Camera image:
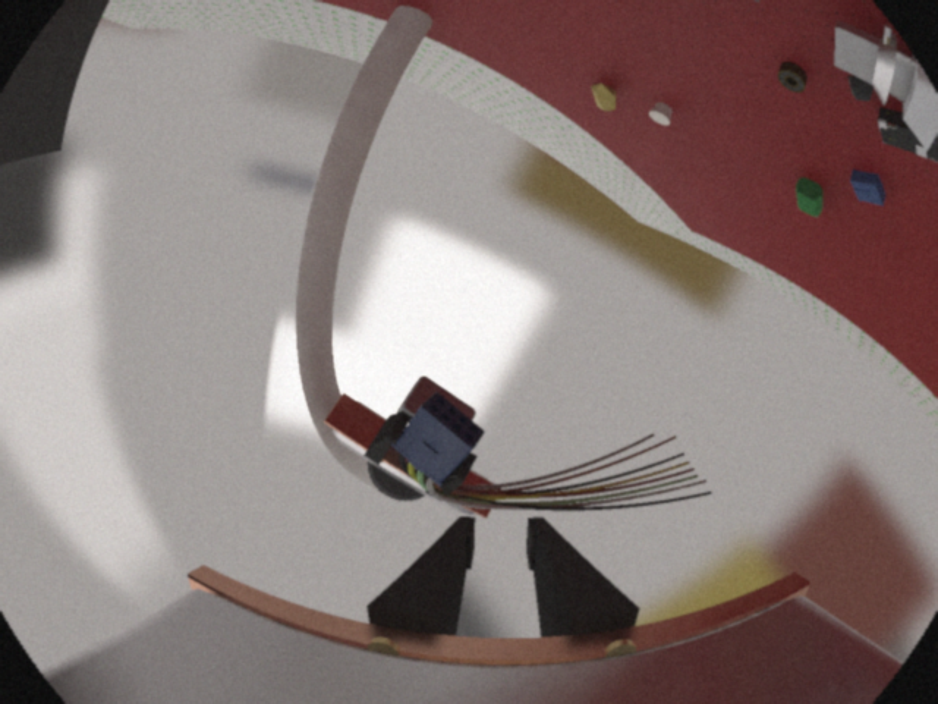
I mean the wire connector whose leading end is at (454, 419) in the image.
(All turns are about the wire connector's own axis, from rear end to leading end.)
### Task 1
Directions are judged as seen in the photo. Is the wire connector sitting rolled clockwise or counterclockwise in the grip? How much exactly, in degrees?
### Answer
11.5 deg clockwise

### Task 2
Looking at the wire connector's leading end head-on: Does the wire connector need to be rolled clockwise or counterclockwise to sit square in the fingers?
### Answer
counterclockwise

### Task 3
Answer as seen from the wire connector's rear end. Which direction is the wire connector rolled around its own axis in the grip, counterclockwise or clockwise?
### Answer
counterclockwise

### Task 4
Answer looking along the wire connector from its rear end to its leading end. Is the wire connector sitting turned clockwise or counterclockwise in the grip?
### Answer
counterclockwise
